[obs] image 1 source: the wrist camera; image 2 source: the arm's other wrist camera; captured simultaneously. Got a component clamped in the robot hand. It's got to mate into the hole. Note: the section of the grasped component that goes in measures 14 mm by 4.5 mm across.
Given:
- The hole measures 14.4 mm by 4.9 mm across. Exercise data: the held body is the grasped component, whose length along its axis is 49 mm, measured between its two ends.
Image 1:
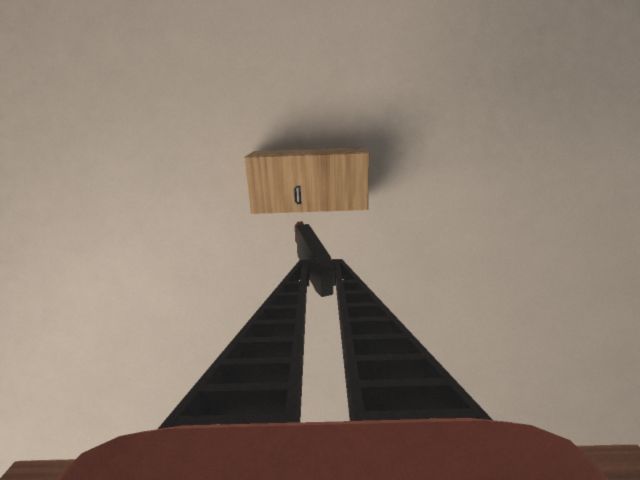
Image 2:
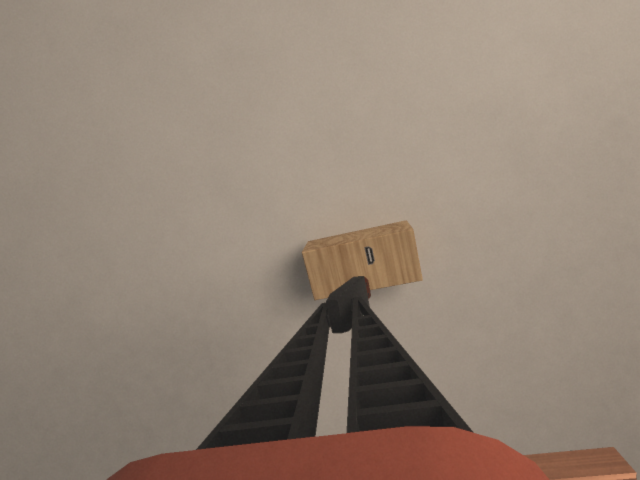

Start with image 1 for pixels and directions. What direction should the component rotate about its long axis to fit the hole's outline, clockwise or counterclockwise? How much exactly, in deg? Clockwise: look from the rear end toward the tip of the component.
0 deg
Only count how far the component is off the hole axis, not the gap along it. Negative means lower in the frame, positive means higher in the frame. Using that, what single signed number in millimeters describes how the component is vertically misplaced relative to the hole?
-4 mm
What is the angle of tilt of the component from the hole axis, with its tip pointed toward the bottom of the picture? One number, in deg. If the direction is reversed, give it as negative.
-8
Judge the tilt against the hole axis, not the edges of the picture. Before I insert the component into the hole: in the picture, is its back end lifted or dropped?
Dropped
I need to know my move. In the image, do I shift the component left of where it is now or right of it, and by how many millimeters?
Left of it, 4 mm
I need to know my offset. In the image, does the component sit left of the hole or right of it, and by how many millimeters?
Right of it, 4 mm
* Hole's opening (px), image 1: (297, 195)
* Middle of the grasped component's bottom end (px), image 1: (298, 232)
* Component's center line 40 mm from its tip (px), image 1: (321, 271)
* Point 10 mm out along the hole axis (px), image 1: (297, 198)
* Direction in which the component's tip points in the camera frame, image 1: [-0.32, -0.46, 0.83]
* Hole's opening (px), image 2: (369, 255)
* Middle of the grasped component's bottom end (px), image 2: (366, 287)
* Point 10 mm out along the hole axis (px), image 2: (370, 259)
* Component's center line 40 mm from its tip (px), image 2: (341, 310)
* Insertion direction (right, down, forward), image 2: [0.11, -0.24, 0.96]
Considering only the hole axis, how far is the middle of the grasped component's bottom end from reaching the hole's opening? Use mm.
Hard to tell from this far: probably 69 to 96 mm. A closer look would settle it.
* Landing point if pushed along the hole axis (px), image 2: (363, 252)
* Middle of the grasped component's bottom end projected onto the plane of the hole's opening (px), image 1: (303, 199)
